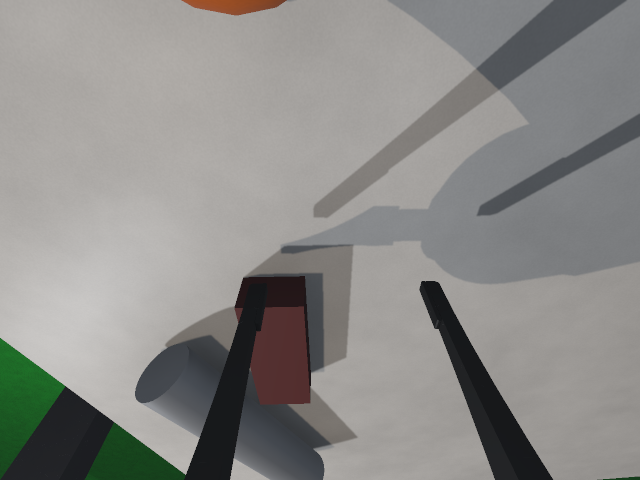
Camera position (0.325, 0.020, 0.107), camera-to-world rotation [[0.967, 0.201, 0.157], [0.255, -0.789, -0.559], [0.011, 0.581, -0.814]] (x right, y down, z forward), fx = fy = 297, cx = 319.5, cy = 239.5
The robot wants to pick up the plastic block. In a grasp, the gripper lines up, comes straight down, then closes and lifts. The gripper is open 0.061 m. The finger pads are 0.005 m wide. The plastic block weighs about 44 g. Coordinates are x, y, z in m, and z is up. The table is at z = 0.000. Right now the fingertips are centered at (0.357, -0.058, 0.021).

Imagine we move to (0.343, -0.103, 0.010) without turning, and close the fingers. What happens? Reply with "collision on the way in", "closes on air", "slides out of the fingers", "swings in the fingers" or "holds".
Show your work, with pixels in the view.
Open fingertips: (228, 327) and (348, 326)
Their height above the table: 0.010 m
Way in: clear.
The fingers overlap it by 0.010 m from their tips.
Width at the pads: 0.029 m
Once gripped, the pads press on it head-on.
Weight: about 44 g
Center of mass: (280, 347), 0.017 m horizontally from the middle of where it's gripped
The pads can hold that.
Answer: holds

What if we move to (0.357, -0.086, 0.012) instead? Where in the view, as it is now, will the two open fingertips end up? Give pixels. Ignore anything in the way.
(260, 313) and (388, 312)

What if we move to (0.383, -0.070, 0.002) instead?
(322, 284) and (447, 283)

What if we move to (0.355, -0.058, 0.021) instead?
(261, 285) and (415, 284)

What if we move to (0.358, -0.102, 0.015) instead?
(257, 340) and (379, 338)

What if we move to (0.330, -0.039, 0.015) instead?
(205, 225) and (372, 223)

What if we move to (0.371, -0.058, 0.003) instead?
(304, 263) and (437, 261)
